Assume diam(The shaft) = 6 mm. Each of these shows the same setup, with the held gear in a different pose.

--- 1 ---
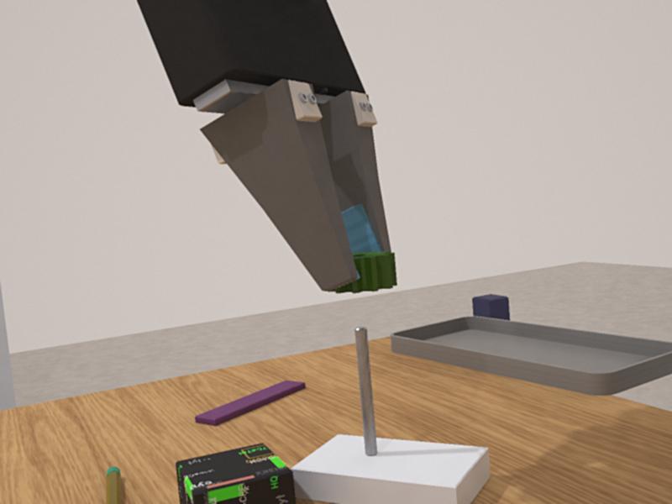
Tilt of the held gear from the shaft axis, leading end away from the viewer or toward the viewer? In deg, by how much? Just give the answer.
0.0°
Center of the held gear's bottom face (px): [362, 287]
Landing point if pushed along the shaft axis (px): [365, 327]

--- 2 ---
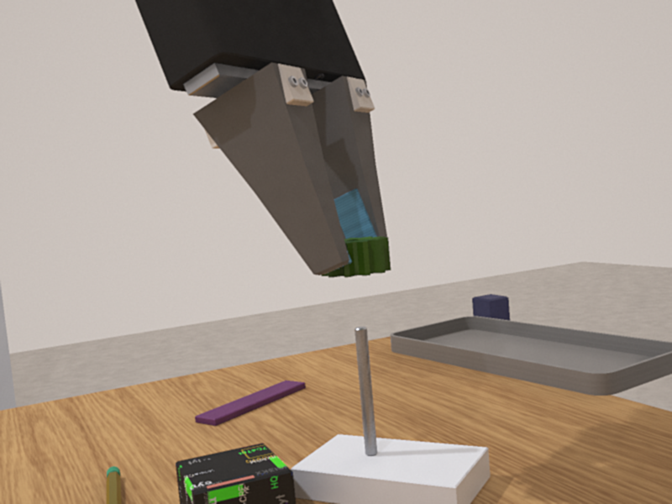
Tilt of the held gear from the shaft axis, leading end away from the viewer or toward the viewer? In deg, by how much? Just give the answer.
0.0°
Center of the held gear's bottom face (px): [356, 272]
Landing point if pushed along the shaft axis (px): [360, 327]

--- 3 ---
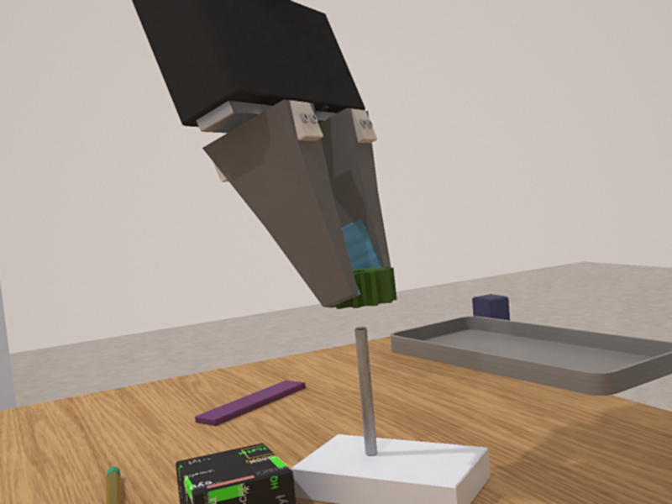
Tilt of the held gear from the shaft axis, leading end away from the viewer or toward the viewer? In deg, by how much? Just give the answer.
1.8° toward
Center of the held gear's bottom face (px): [362, 303]
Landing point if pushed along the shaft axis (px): [364, 325]

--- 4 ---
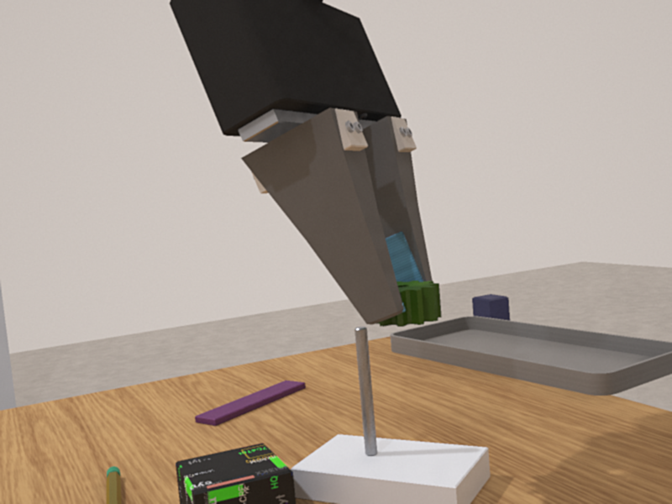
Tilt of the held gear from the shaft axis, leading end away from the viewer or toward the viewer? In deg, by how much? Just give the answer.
0.5° away
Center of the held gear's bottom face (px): [405, 319]
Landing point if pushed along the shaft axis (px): [406, 328]
